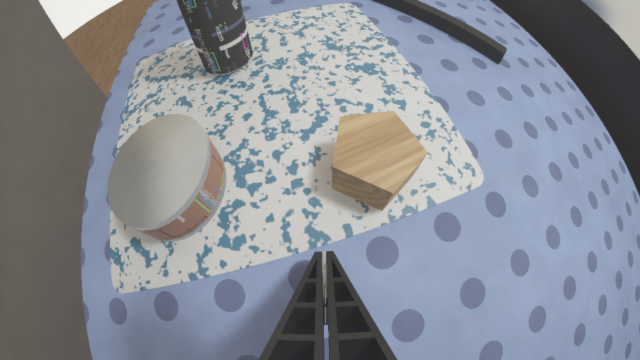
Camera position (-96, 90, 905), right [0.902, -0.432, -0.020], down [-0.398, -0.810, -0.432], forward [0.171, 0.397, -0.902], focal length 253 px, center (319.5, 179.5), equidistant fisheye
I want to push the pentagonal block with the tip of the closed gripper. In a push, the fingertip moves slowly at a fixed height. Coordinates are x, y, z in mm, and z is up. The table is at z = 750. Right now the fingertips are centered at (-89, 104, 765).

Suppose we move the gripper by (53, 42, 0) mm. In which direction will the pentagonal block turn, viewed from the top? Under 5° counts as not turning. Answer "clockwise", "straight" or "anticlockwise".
straight
